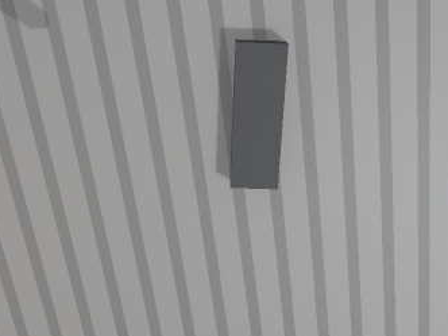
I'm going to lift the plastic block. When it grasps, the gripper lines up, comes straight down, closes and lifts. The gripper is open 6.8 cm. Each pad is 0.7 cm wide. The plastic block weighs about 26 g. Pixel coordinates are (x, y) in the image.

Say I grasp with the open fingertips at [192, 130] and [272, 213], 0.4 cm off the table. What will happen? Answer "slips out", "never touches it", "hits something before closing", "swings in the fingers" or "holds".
slips out
